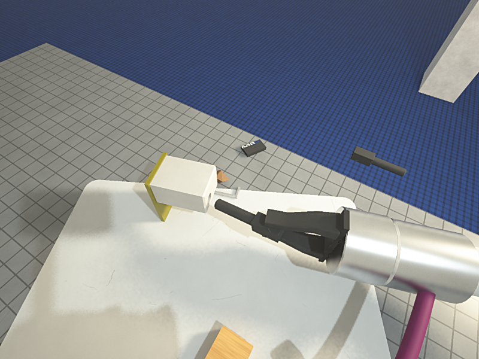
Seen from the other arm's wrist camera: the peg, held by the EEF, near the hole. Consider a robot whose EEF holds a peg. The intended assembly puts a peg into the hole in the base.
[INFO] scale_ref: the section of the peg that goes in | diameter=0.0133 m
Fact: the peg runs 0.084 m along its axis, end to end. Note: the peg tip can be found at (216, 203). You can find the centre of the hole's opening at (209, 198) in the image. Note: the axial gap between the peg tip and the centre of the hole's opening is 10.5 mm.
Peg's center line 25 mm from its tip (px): (234, 211)
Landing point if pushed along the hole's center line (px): (208, 201)
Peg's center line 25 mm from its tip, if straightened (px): (237, 208)
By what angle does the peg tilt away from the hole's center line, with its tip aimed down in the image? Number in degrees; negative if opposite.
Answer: -10
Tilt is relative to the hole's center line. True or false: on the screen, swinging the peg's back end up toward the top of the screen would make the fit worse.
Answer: False
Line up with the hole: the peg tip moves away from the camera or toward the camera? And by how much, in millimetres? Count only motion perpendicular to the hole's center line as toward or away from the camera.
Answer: Can't tell exactly from this view: somewhere between 15.0 mm toward and 7.0 mm away. I'd look again from closer, or from another side.
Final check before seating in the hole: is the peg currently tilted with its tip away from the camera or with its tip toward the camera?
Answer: It is tilted with its tip 15° away from the camera.
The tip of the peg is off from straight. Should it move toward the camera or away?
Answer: toward
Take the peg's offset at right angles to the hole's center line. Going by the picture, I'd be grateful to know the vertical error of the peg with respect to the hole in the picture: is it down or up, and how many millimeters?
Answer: Down, 3.6 mm
